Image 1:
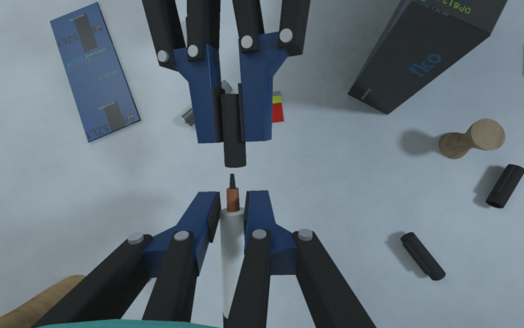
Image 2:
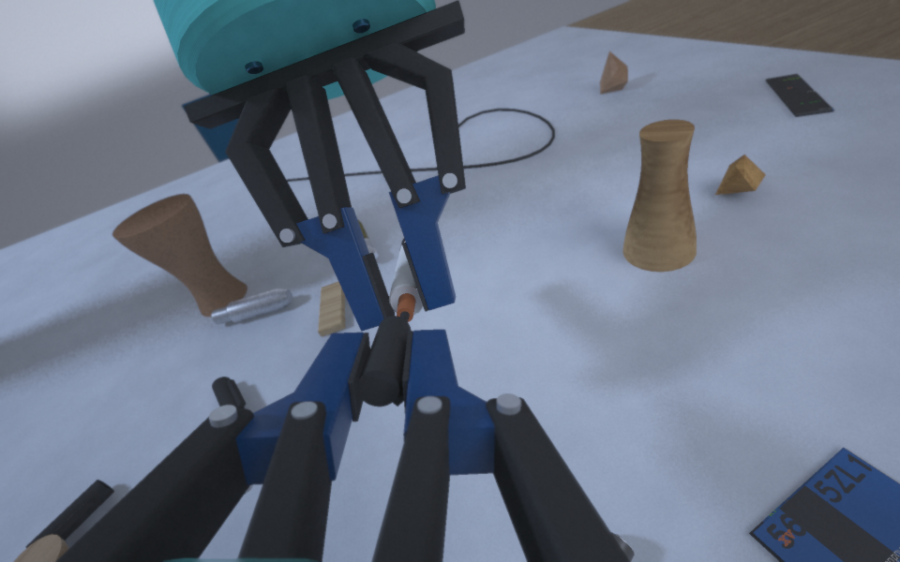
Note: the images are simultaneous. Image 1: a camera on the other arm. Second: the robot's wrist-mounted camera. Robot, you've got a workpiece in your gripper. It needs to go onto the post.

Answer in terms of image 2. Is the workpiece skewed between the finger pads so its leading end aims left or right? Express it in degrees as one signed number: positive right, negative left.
2.2
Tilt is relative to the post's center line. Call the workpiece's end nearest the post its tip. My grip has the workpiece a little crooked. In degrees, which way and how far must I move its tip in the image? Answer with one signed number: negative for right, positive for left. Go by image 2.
2.5°
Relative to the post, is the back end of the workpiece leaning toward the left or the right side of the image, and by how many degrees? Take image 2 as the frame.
Toward the left side, 2.5 degrees
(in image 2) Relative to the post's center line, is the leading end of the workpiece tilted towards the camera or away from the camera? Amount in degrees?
away, 5.0°
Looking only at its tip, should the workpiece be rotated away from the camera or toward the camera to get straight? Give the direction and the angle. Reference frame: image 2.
Toward the camera, 5.0°
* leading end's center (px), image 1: x=235, y=165
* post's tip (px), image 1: x=232, y=173
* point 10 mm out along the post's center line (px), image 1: x=231, y=152
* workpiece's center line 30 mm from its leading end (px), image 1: x=232, y=98
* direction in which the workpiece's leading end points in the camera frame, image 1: [0.02, 0.98, 0.19]
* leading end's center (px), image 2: x=394, y=330
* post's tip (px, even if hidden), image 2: x=403, y=326
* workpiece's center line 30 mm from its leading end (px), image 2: x=379, y=385
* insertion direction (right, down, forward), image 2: [-0.03, -0.41, 0.91]
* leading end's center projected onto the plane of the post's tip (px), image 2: x=396, y=323
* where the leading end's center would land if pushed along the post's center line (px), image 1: x=235, y=174
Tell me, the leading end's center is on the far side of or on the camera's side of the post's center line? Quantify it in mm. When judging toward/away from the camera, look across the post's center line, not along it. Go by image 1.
camera's side, 2 mm
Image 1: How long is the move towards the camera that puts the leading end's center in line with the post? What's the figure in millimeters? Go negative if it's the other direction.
-2
